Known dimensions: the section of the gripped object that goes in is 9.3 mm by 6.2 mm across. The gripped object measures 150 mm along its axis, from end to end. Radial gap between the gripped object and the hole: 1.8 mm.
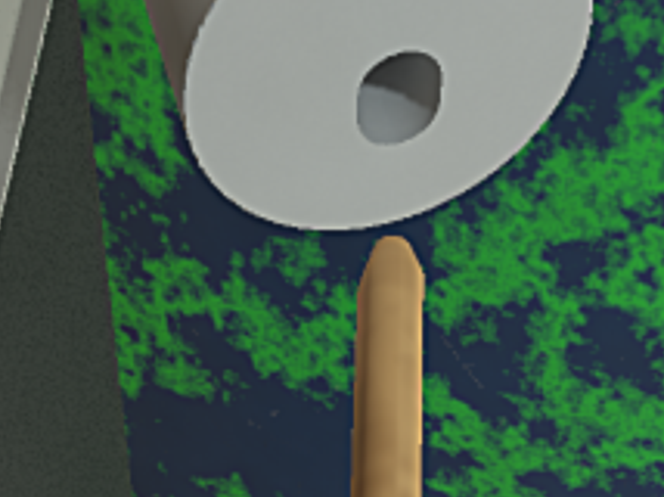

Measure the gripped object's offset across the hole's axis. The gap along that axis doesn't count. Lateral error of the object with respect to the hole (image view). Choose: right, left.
Left

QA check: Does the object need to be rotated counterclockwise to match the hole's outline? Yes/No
Yes

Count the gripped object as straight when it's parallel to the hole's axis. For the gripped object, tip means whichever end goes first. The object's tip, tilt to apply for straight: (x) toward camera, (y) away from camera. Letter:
x

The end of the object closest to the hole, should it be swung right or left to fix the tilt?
It should be swung left.

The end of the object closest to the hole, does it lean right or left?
It leans right.
